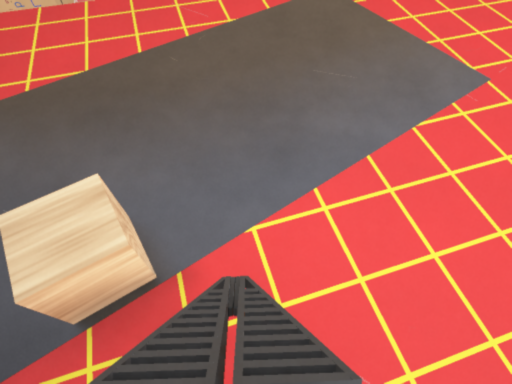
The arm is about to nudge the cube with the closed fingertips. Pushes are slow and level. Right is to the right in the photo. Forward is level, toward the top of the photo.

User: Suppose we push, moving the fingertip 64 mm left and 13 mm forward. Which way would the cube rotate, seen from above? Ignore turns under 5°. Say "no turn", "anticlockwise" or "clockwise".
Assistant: no turn

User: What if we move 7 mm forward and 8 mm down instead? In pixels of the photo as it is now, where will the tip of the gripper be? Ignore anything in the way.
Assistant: (237, 271)

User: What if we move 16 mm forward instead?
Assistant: (236, 250)

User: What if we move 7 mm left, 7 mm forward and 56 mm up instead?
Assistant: (210, 217)
